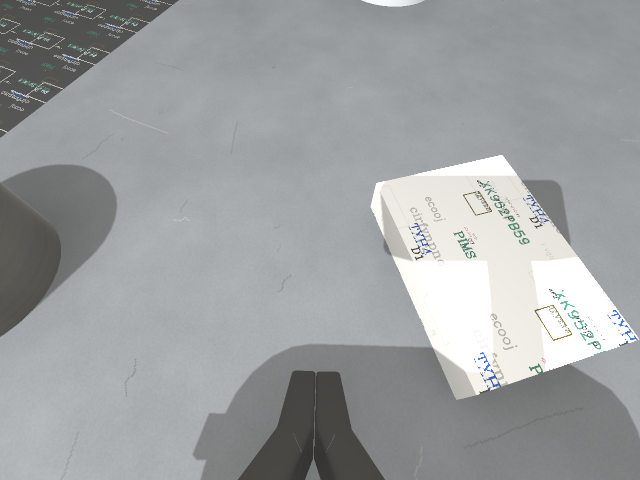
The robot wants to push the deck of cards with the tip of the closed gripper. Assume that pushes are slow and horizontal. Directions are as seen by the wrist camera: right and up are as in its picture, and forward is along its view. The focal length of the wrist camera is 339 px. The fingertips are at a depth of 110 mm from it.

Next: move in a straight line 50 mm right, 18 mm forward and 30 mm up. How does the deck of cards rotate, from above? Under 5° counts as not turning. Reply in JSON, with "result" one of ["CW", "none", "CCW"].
{"result": "none"}

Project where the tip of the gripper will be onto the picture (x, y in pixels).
(449, 287)

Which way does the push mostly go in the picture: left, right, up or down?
right
